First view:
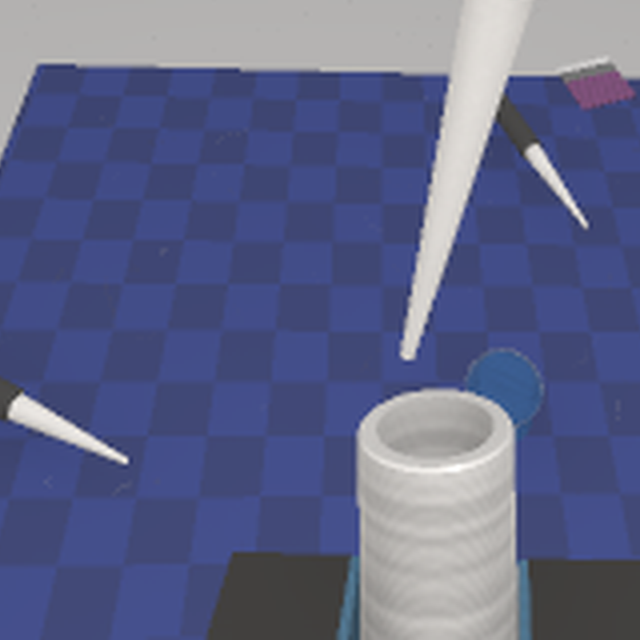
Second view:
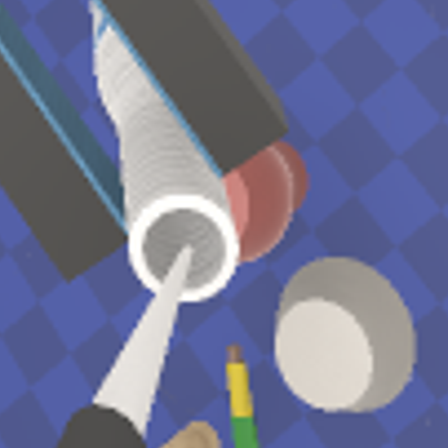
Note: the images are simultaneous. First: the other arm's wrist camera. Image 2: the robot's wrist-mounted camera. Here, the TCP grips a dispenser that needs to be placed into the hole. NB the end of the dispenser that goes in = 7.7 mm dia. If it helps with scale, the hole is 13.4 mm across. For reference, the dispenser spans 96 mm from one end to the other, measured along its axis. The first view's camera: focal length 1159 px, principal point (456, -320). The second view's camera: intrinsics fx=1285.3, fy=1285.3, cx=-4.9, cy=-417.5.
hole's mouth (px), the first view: (435, 426)
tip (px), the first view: (407, 355)
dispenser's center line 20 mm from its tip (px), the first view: (450, 185)
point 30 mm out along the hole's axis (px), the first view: (430, 151)
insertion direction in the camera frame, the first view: [0.02, 0.99, -0.12]
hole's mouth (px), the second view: (184, 249)
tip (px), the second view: (187, 250)
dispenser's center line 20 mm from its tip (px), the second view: (156, 326)
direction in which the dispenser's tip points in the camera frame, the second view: [0.36, -0.05, 0.93]
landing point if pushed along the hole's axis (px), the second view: (182, 218)
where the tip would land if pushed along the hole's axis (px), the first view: (408, 446)
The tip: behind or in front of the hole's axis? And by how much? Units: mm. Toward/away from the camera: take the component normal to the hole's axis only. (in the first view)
in front, 4 mm
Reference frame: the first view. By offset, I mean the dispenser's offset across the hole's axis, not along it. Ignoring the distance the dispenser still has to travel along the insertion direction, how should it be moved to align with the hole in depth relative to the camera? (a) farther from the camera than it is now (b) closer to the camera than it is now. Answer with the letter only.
a
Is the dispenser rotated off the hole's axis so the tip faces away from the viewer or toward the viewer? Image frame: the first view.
away
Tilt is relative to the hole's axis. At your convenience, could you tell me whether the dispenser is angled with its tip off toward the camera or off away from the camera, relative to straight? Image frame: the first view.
Away
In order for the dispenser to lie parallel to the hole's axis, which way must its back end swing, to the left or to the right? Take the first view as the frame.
left
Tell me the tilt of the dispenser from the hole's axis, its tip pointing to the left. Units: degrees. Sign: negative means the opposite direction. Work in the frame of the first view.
15
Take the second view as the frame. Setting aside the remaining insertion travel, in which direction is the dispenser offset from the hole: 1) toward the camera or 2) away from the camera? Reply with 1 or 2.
1
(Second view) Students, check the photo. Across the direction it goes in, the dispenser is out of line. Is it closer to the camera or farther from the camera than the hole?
Closer
